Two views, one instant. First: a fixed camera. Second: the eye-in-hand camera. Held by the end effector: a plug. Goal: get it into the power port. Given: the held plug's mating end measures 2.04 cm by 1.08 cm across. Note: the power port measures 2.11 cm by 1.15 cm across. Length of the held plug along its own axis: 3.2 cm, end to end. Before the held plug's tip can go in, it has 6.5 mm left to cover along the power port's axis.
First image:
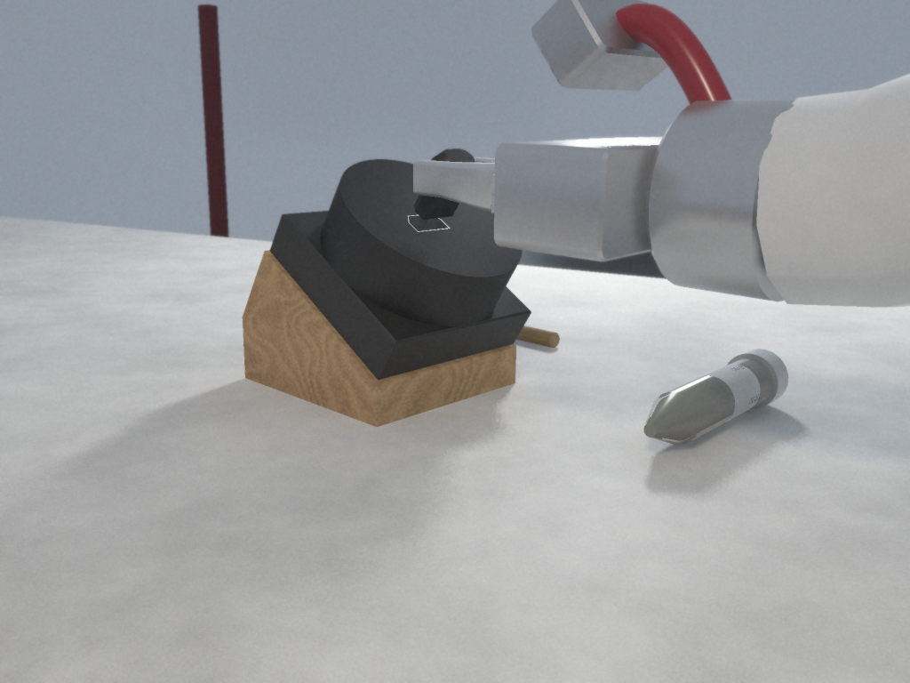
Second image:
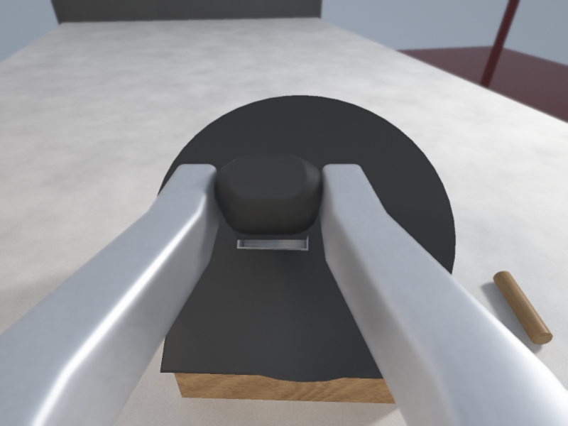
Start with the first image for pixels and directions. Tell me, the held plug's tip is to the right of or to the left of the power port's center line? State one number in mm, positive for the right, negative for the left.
-0.2

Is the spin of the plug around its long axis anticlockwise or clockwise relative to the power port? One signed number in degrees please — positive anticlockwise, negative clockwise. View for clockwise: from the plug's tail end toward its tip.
+1

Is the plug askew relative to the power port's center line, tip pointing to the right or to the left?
Left

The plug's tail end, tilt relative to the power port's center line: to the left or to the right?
Right
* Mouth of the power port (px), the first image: (426, 222)
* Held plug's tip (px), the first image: (431, 211)
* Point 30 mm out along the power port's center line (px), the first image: (450, 170)
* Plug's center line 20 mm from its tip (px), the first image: (448, 177)
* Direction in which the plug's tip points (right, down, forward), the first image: [-0.42, 0.70, 0.58]
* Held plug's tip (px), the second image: (272, 222)
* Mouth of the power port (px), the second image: (273, 230)
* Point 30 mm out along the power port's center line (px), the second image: (270, 188)
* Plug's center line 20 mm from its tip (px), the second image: (269, 197)
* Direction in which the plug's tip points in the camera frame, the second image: [0.00, 0.33, 0.94]
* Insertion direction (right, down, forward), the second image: [0.00, 0.37, 0.93]
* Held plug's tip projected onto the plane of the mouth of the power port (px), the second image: (273, 229)
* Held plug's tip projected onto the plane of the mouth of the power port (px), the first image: (426, 222)
